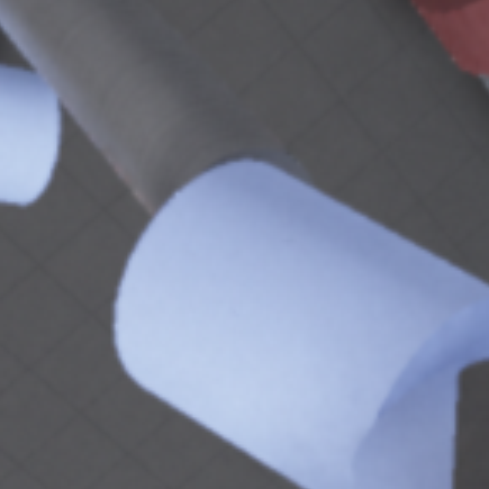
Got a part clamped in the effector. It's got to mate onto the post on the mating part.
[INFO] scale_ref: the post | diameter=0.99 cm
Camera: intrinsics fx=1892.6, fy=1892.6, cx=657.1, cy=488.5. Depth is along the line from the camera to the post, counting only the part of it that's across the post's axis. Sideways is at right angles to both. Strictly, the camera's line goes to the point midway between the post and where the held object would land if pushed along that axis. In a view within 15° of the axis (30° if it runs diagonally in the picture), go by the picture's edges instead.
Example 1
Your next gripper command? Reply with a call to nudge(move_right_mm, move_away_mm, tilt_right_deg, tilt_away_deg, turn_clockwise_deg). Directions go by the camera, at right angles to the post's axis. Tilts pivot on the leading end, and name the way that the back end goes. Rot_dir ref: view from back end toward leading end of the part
nudge(4.5, 0.5, -17, -16, 0)
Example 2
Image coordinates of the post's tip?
[247, 216]
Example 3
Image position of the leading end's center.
[209, 276]
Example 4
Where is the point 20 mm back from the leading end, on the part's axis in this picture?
[444, 415]
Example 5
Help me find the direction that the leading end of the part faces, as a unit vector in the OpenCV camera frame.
[-0.81, -0.47, 0.36]
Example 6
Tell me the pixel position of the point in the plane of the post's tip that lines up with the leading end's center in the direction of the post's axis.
[190, 253]
